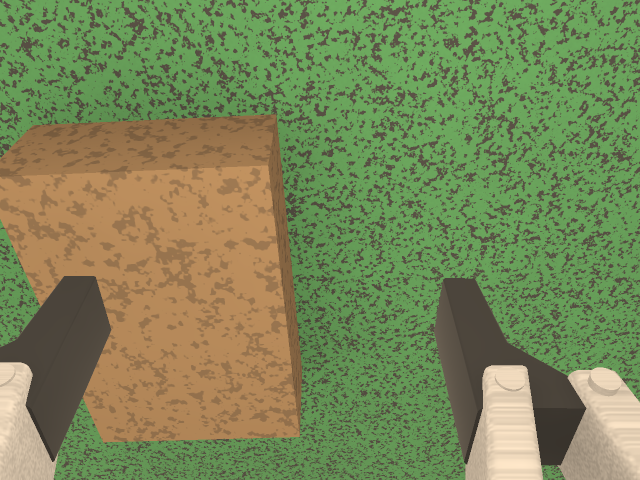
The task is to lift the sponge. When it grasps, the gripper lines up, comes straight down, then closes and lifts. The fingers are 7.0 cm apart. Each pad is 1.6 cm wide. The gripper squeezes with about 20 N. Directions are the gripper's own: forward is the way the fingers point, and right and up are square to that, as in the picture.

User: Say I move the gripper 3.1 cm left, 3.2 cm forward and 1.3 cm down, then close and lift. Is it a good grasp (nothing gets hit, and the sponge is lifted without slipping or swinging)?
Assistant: Yes

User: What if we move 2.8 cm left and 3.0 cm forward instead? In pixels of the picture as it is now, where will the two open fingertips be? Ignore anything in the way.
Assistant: (30, 223) and (307, 225)

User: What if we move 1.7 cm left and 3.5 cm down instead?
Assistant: (67, 410) and (352, 411)
